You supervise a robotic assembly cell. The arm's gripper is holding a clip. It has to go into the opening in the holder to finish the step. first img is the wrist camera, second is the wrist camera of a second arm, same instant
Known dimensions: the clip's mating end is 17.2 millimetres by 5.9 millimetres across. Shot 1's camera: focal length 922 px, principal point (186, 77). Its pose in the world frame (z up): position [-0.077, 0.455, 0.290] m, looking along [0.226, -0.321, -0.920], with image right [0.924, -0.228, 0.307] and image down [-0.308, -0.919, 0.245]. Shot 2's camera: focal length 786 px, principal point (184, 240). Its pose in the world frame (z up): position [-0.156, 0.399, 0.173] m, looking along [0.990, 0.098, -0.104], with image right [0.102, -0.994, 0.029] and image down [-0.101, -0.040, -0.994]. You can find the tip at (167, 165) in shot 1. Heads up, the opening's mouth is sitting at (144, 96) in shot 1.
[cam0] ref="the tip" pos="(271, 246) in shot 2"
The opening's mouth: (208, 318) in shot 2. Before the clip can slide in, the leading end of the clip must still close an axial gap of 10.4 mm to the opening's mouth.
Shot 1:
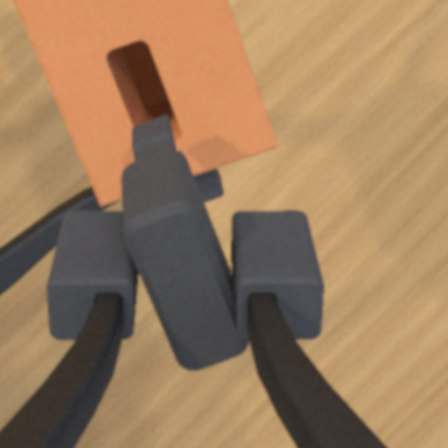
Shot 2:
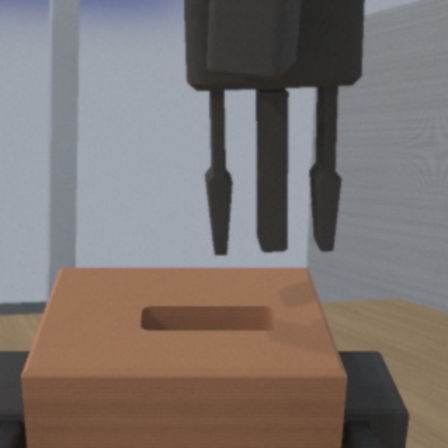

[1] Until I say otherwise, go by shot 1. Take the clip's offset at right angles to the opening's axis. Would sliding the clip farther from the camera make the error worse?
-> Yes
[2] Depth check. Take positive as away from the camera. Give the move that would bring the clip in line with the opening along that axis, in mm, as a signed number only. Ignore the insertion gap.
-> -8
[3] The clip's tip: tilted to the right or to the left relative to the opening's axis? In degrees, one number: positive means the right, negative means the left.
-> -2
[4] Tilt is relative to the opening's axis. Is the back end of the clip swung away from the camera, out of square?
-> No
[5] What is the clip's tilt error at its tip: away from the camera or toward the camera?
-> The tip is off by 3° away from the camera.
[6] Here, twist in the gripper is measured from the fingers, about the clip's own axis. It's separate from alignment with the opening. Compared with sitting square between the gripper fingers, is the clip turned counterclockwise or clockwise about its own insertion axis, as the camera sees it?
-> Counterclockwise
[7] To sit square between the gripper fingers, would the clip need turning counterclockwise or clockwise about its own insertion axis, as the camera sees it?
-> Clockwise
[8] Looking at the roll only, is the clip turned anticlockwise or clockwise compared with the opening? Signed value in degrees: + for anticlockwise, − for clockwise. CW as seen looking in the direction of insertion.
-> 1
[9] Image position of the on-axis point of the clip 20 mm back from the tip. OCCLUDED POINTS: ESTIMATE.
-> (176, 219)
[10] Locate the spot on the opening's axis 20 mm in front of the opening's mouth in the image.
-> (144, 144)
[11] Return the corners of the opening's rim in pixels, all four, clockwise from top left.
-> (103, 52), (145, 37), (184, 138), (143, 152)
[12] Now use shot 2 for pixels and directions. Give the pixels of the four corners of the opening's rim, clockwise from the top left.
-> (142, 306), (273, 306), (278, 330), (139, 330)
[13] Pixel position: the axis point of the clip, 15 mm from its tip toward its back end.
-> (271, 134)
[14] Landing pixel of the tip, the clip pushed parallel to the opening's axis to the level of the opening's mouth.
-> (268, 315)
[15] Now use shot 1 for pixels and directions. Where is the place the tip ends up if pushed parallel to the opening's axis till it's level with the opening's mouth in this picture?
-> (165, 139)
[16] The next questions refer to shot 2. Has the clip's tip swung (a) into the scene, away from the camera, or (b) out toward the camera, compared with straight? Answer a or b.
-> b
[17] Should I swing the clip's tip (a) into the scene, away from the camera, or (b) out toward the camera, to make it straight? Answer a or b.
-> a
